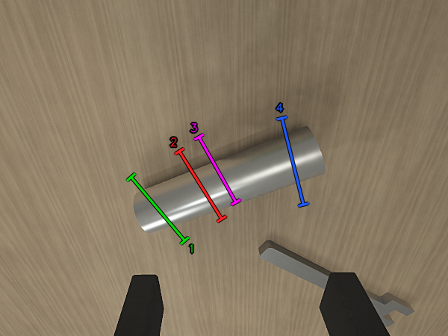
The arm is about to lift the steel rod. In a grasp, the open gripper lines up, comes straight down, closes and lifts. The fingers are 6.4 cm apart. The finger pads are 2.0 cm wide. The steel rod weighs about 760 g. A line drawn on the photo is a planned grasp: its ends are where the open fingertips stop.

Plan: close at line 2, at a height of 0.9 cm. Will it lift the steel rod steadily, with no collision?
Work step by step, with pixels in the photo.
Open fingertips: (179, 151) and (221, 218)
Way in: clear.
The fingers overlap it by 2.3 cm from their tips.
Width at the pads: 3.2 cm
Once gripped, the pads press on it head-on.
Weight: about 760 g
Center of mass: (224, 183), 1.8 cm horizontally from the middle of where it's gripped
The pads can hold that.
Answer: Yes
